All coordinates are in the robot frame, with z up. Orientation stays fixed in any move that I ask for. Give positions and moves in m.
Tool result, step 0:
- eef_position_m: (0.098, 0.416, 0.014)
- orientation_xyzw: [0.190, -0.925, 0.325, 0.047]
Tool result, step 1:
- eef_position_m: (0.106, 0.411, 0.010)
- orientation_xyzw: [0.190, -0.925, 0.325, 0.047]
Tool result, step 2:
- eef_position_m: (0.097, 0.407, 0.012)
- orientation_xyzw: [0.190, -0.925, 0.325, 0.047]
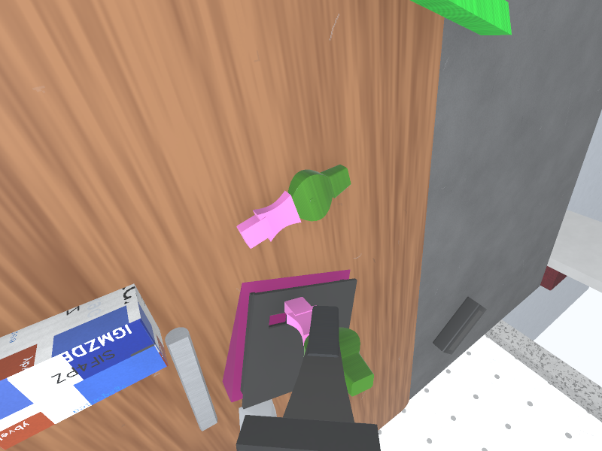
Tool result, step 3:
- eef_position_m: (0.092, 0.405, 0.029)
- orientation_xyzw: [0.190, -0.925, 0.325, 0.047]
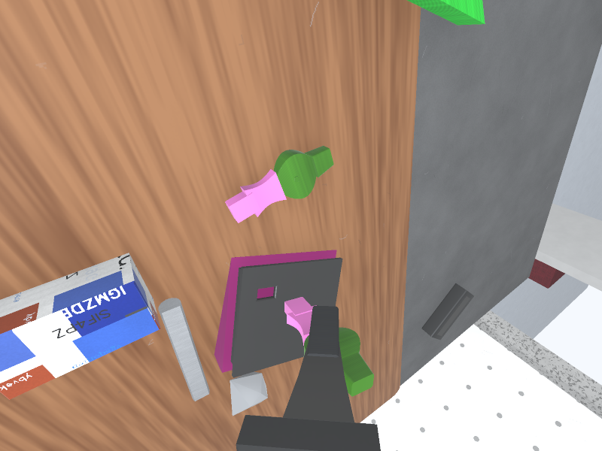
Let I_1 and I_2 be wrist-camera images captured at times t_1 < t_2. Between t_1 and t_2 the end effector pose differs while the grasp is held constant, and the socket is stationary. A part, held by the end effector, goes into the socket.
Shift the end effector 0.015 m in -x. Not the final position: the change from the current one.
(-0.015, 0.000, 0.000)
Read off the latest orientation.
[0.190, -0.925, 0.325, 0.047]
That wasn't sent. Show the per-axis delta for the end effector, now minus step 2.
(-0.005, -0.002, 0.017)
